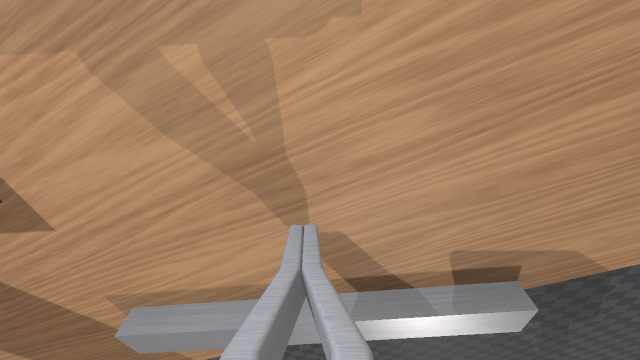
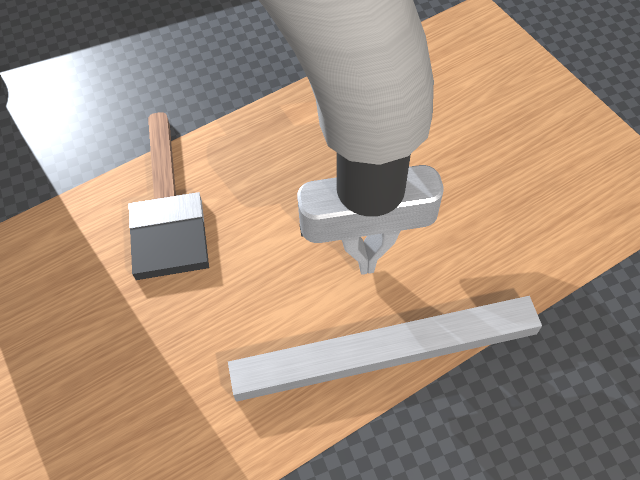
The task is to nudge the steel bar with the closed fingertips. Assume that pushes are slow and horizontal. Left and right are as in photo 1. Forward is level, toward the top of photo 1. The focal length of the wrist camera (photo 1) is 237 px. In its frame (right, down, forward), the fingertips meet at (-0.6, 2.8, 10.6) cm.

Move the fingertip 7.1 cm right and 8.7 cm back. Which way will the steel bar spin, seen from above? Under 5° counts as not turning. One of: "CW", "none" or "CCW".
CW

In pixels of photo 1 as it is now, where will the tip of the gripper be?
(417, 328)

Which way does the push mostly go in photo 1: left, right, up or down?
right

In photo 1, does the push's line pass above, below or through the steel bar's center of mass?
Above it

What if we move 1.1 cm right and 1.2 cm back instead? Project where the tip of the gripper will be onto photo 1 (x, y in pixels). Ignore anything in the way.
(330, 258)
